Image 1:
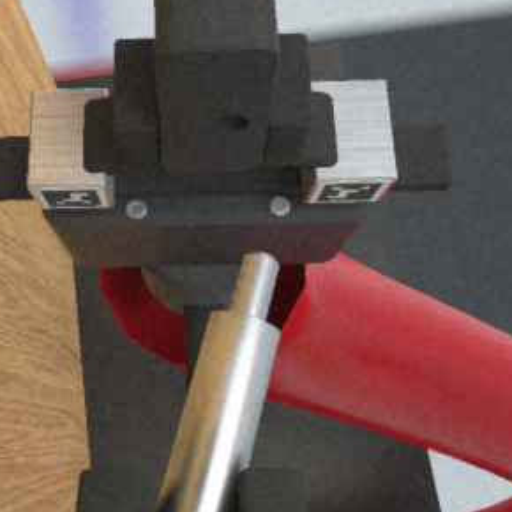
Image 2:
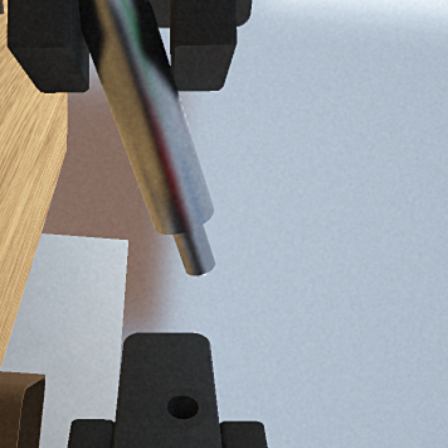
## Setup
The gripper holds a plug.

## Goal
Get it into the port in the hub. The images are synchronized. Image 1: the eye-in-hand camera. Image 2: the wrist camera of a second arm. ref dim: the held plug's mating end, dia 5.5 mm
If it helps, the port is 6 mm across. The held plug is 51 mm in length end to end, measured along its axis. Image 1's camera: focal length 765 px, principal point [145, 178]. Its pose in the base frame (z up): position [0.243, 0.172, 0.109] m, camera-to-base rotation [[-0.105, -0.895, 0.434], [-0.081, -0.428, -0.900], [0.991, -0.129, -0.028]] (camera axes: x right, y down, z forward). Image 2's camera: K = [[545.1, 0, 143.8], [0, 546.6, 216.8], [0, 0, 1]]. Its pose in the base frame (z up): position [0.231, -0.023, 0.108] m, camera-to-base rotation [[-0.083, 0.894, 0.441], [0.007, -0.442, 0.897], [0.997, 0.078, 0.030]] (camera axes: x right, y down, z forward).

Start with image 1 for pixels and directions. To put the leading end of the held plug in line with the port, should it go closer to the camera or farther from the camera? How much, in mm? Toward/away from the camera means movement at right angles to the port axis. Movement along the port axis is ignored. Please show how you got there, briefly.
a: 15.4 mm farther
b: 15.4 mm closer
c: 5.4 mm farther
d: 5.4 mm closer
Image 1: tip at [262, 256], port at [231, 123]
Image 2: tip at [201, 270], port at [182, 407]
Let g be the gap along the axis, d the offset away from image 1's camera, and s the offset to the right in image 1
s ≈ 3.7 mm
In image 1 it looks 20.7 mm out along the axis: 0.87 g + 0.49 d - 0.01 s = 20.7
In image 2 it looks 23.0 mm out along the axis: 0.7 g - 0.71 d + 0.09 s = 23.0
Solving: g = 26.9 mm, d = -5.4 mm
Final answer: c
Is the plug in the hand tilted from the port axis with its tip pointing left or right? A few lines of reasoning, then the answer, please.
Tip at [262, 256]
30 mm back along its center line: [211, 454]
If it were straight, that would be at [277, 464]
The difference has a component of 65.4 px left
At about 7.3 px/mm, that's 65.4 / 7.3 = 9.0 mm
Its rear end leans asin(9.0 / 30) = 17° that way, so its tip points right
Final answer: Right
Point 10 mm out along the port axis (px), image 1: [234, 175]
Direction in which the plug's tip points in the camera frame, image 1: [0.30, -0.87, 0.38]
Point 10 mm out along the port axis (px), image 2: [183, 366]
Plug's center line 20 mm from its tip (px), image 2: [167, 169]
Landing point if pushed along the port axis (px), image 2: [198, 385]
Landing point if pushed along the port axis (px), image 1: [252, 106]
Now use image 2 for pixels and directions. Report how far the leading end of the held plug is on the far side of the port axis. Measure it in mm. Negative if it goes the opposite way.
5.9
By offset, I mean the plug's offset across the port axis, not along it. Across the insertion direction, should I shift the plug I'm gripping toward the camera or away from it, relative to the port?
I should shift it toward the camera.
